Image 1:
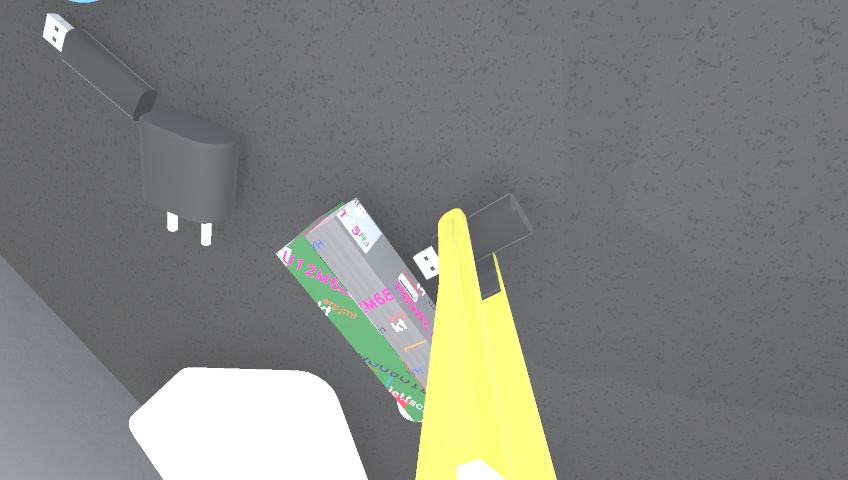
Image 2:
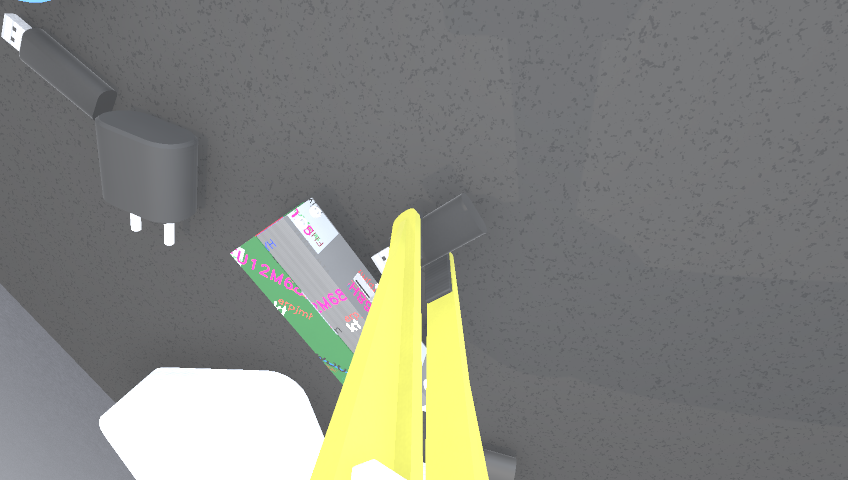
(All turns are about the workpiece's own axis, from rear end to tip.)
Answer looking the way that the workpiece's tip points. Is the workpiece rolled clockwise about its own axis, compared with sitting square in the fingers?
Yes
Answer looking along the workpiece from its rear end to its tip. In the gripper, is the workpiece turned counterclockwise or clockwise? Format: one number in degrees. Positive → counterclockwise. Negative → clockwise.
-25
